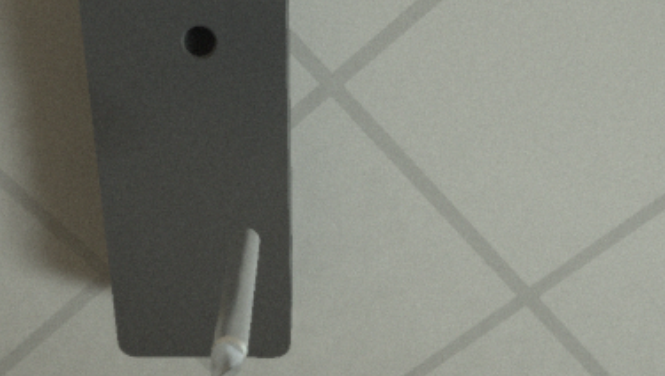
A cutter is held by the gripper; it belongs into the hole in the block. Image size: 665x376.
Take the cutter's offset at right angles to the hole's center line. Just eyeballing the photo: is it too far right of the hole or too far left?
It's too far right.
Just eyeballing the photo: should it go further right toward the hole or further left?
It should go further left.
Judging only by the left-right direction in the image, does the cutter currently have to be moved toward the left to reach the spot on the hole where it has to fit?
Yes
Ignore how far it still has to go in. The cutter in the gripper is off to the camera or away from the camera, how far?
Away from the camera, 16.9 mm.
